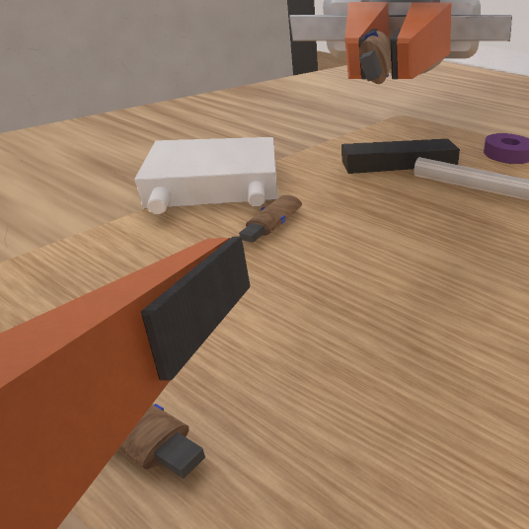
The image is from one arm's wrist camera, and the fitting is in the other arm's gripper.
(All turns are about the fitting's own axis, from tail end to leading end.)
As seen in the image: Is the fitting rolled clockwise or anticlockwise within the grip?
anticlockwise
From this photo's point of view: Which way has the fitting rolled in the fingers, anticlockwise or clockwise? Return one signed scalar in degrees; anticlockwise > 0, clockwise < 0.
18
